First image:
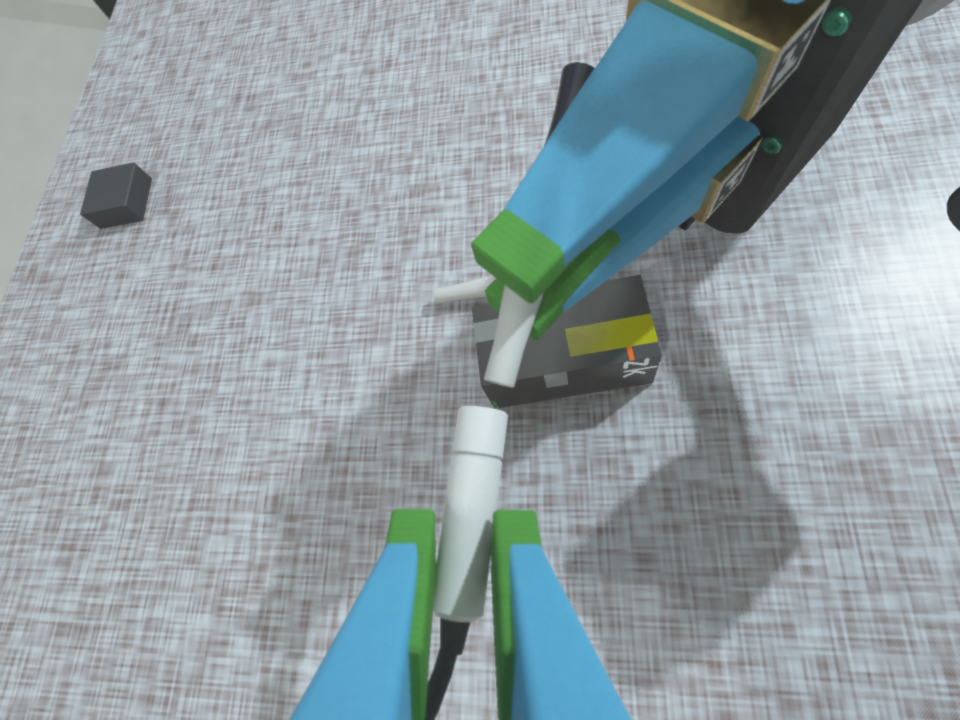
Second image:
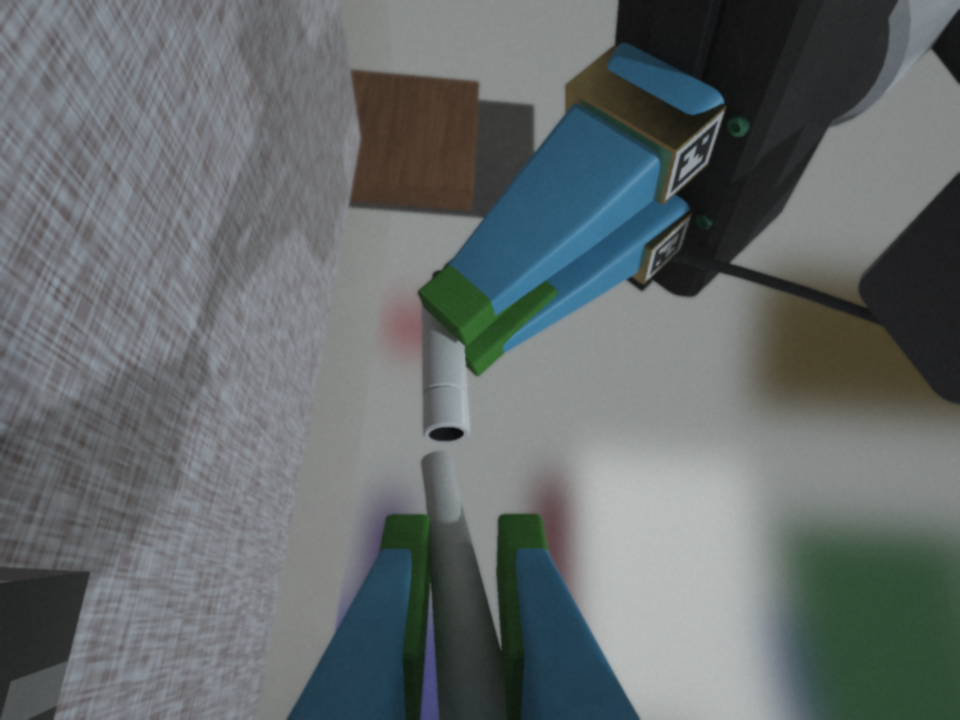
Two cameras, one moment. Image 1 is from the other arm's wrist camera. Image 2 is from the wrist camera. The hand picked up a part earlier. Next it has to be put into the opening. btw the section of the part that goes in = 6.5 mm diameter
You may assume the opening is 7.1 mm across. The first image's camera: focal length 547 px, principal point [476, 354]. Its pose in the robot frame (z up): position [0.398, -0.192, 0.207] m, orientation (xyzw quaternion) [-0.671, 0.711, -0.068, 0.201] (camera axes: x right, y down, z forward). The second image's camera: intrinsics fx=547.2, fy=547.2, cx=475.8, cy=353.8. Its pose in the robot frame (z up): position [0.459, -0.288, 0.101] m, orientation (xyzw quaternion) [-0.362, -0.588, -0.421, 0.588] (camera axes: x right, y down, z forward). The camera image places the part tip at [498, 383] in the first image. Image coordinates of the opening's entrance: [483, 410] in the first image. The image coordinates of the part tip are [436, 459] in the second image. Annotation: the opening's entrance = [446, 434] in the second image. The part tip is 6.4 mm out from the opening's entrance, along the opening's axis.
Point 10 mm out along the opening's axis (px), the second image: [448, 479]

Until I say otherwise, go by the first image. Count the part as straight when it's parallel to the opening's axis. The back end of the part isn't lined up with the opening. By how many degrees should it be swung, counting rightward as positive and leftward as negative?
-8°

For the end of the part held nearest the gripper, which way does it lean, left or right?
right
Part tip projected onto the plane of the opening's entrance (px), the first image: [494, 413]
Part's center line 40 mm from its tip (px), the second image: [472, 678]
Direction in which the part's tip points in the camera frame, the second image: [-0.19, -0.74, 0.65]
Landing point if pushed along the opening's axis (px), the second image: [435, 430]

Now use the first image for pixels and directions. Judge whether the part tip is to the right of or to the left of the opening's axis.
Right

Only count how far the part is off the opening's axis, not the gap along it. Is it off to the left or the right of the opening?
right
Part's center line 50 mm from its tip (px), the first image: [557, 162]
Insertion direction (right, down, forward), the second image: [-0.07, -0.84, 0.54]

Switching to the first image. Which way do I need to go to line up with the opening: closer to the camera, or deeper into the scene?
Closer to the camera.

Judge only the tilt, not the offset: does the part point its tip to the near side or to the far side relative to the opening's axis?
Far side

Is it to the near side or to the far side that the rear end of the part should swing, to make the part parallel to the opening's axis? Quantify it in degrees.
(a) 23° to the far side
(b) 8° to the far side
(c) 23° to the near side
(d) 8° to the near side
b

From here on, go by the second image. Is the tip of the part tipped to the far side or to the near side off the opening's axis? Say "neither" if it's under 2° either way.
Far side

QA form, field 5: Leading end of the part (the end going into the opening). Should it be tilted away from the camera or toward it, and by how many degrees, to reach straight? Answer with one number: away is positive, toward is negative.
-9°

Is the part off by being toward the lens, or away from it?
Toward the lens, 2.0 mm.

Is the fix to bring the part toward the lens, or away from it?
Away from the lens, 2.0 mm.

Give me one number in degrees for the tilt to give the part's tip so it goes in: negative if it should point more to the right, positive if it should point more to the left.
-7°
